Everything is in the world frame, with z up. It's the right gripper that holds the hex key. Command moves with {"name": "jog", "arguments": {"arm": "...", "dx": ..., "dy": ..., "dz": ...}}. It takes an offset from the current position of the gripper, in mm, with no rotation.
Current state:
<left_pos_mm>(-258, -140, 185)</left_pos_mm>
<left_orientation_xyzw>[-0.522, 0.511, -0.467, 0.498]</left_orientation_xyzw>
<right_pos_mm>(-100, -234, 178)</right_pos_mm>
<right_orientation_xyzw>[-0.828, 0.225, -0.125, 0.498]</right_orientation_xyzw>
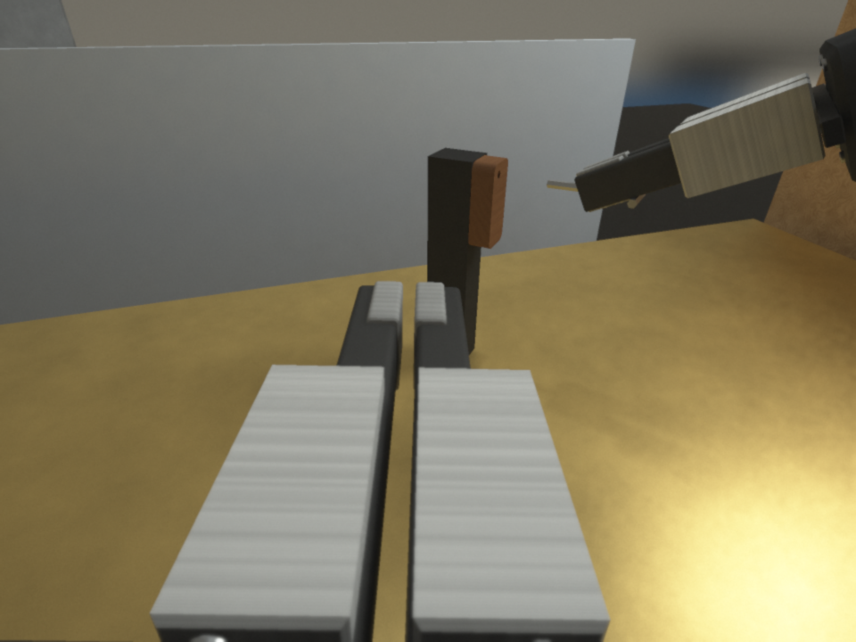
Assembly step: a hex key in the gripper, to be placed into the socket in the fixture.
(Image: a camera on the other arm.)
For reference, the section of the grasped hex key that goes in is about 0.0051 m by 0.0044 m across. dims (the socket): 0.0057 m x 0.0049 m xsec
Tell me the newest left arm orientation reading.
[-0.522, 0.511, -0.467, 0.498]
